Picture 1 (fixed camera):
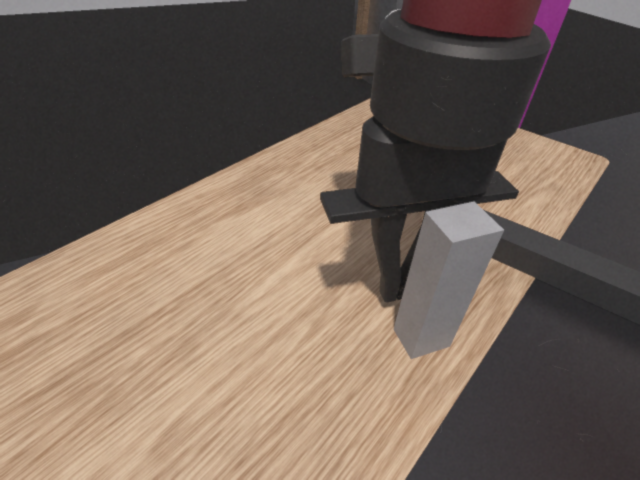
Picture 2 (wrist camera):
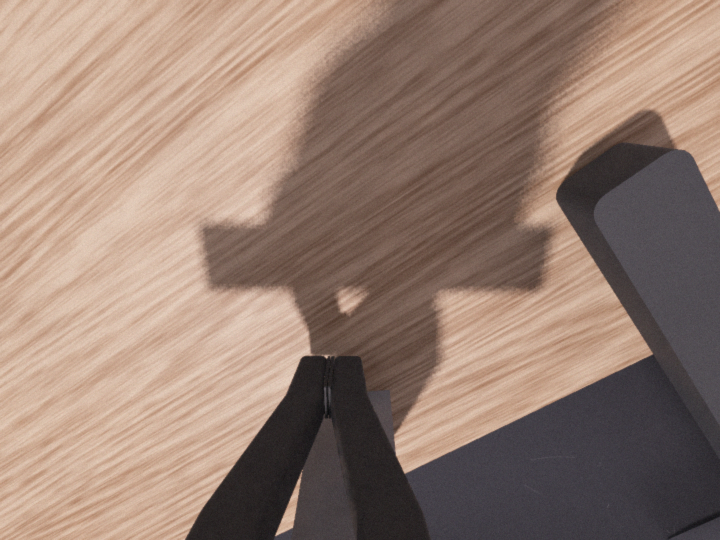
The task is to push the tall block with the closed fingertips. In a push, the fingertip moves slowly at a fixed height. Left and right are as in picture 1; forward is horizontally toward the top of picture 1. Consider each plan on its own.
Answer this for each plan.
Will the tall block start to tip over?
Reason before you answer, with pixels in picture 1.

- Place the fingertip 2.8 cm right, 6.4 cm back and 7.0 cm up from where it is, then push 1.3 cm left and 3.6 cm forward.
Center of mass: (439, 288)
Path: (499, 303) to (452, 249)
The push is 8.2 cm up, and the edge of the base is 1.2 cm past the center of mass.
Tipping takes table friction over about 0.1, and most tables have more.
Answer: Yes.

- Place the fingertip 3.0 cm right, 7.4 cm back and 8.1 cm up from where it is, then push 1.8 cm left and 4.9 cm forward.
Center of mass: (439, 288)
Path: (521, 306) to (452, 230)
The push is 9.4 cm up, and the edge of the base is 1.2 cm past the center of mass.
Tipping takes table friction over about 0.1, and most tables have more.
Answer: Yes.
